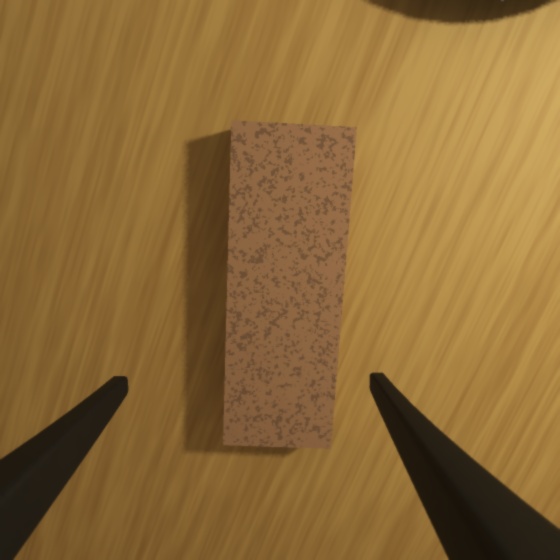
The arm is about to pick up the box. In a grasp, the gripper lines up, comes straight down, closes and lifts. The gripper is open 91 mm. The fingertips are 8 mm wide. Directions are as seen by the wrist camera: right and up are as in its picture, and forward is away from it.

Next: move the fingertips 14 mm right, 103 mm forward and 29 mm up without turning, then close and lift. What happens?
It's held firmly, and lifts cleanly.
